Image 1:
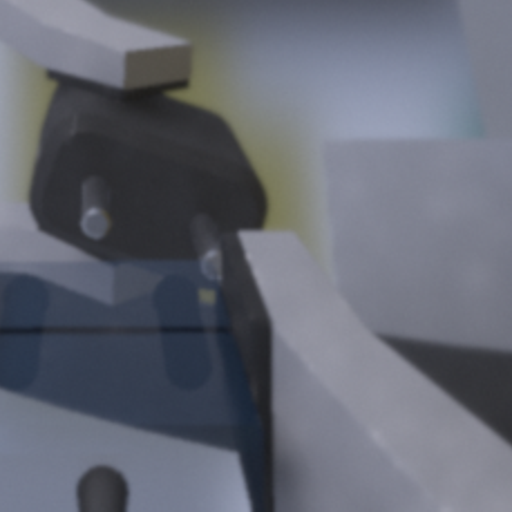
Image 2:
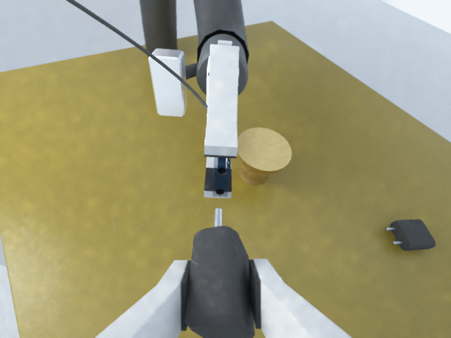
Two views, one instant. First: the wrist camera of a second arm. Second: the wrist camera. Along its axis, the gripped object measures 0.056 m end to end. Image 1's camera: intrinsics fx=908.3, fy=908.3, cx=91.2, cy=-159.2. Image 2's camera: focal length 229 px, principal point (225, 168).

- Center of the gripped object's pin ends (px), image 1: (156, 245)
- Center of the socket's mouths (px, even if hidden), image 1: (101, 298)
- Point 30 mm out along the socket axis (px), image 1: (100, 209)
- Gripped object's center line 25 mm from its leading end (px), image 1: (145, 187)
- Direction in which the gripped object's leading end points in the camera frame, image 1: [0.00, -0.04, -1.00]
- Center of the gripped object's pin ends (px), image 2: (223, 219)
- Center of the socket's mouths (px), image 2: (220, 182)
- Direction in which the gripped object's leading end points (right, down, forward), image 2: [0.00, -0.69, 0.72]
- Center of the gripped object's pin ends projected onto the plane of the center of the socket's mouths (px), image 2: (223, 191)
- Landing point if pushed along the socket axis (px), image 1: (167, 315)
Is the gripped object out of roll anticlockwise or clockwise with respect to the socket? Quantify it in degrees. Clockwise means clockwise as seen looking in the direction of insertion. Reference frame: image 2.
20° anticlockwise
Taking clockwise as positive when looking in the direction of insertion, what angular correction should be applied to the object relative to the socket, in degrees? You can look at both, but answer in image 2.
20°
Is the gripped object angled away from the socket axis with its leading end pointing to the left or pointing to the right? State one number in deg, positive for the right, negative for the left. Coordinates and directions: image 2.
0
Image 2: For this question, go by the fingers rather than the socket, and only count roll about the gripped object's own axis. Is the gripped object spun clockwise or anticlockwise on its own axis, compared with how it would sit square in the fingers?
Anticlockwise
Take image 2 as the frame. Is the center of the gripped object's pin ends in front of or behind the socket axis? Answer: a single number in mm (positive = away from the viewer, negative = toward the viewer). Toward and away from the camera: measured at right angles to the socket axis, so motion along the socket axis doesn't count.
8
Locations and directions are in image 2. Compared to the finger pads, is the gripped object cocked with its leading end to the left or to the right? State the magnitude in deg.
1° right
